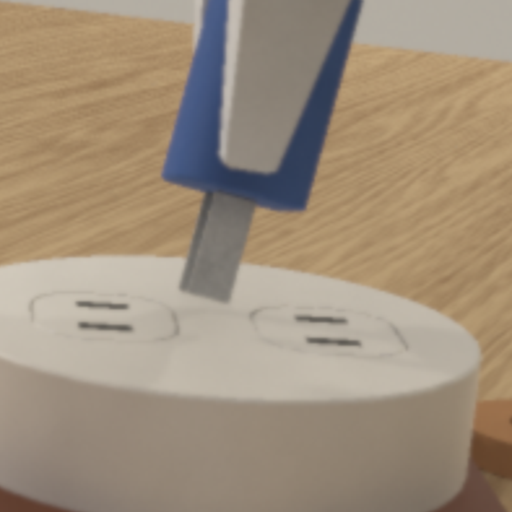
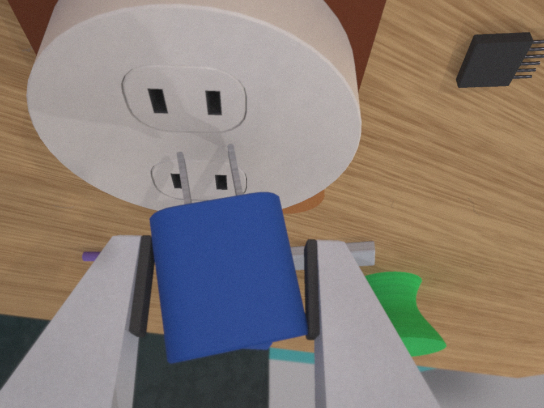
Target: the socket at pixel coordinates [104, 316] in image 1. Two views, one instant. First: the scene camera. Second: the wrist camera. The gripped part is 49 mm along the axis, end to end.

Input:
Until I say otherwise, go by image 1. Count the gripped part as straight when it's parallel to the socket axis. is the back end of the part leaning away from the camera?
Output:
yes

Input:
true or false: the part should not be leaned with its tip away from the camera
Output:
false

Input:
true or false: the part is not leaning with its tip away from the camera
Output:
true

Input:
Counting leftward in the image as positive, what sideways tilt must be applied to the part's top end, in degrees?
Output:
10°

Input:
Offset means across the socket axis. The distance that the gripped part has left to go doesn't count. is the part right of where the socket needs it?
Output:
yes

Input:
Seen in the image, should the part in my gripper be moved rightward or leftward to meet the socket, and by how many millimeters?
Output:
Leftward, 14.7 mm

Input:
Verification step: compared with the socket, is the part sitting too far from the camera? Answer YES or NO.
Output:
YES
